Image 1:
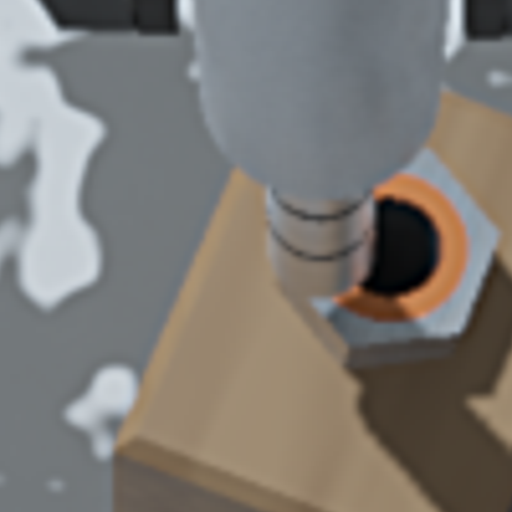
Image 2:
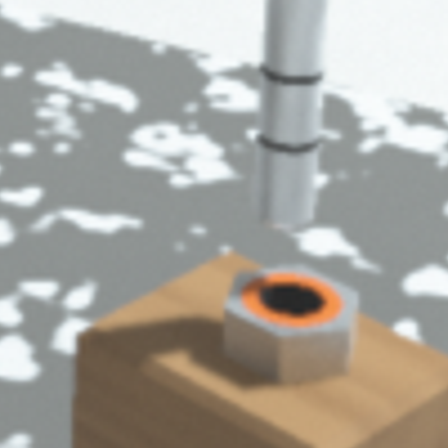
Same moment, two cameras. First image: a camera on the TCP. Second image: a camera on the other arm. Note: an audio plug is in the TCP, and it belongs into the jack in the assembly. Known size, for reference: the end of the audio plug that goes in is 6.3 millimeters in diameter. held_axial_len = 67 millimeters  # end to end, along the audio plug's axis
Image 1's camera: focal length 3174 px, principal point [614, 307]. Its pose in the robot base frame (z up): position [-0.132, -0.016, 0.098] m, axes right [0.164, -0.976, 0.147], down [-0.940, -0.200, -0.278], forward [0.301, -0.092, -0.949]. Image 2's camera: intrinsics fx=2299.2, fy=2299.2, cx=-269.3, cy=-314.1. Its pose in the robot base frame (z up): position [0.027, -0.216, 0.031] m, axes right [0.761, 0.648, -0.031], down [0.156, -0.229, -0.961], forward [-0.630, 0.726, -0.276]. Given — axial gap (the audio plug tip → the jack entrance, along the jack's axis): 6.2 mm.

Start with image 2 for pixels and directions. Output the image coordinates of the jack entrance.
[291, 299]

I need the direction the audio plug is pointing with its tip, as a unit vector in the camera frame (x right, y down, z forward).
[-0.01, 0.97, 0.23]

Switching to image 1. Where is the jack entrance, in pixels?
[389, 247]

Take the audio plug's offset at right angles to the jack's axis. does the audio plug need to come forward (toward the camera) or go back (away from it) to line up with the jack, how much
back, 3.6 mm

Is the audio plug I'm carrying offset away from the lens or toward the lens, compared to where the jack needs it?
It's offset toward the lens.

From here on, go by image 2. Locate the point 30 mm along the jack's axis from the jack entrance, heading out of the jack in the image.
[302, 33]

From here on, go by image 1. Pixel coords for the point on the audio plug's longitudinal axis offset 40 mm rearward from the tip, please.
[321, 16]

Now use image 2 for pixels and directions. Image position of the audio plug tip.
[282, 220]

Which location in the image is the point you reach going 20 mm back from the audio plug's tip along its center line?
[294, 41]

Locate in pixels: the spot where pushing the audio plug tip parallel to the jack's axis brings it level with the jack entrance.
[280, 272]

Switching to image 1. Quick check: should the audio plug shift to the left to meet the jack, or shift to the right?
It should shift to the right.

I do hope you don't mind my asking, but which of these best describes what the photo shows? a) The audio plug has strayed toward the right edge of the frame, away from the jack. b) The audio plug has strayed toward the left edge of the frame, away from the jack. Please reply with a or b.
b

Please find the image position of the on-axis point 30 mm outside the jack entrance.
[432, 87]

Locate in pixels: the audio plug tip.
[320, 255]

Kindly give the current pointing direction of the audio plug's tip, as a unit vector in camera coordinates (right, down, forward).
[-0.09, 0.29, 0.95]

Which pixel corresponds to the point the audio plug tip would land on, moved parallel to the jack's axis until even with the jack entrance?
[315, 283]

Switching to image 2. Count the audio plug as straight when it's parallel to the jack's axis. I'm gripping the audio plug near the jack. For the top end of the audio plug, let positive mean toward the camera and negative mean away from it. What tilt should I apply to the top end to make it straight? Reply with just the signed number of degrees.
3.0
